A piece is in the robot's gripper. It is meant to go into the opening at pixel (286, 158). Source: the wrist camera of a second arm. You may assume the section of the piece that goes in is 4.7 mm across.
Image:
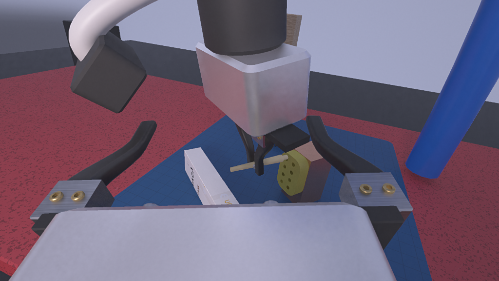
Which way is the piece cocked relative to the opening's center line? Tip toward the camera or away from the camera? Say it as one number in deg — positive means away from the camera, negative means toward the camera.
-3

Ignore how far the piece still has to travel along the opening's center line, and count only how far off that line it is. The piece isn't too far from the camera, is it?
No, it isn't.

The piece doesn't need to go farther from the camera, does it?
Yes, it does.

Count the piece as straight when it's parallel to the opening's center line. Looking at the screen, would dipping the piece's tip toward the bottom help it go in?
No

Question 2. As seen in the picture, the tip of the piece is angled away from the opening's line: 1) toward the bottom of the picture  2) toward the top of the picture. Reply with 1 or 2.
1

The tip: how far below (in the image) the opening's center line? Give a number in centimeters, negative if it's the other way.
-0.18
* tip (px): (286, 157)
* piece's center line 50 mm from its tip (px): (242, 167)
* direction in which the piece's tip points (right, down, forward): [0.88, -0.15, 0.44]
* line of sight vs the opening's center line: 53°
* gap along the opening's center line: 1.69 cm
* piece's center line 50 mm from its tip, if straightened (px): (244, 168)
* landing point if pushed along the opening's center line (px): (299, 153)
